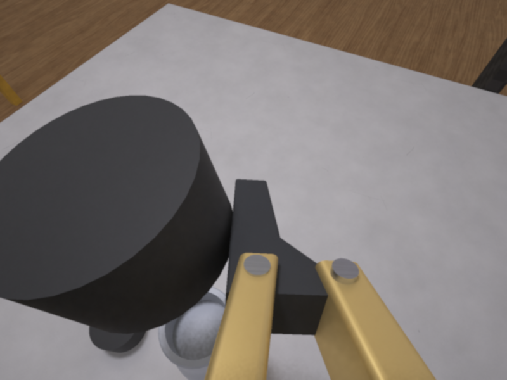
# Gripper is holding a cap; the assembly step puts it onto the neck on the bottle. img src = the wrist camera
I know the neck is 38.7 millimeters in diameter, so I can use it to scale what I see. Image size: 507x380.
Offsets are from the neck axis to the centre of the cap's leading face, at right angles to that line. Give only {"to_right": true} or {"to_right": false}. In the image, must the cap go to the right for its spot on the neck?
{"to_right": false}
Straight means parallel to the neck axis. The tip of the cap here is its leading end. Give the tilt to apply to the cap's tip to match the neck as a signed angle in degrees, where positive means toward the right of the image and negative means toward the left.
-8°
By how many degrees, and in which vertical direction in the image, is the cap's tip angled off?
2° up
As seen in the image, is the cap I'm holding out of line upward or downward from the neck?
downward
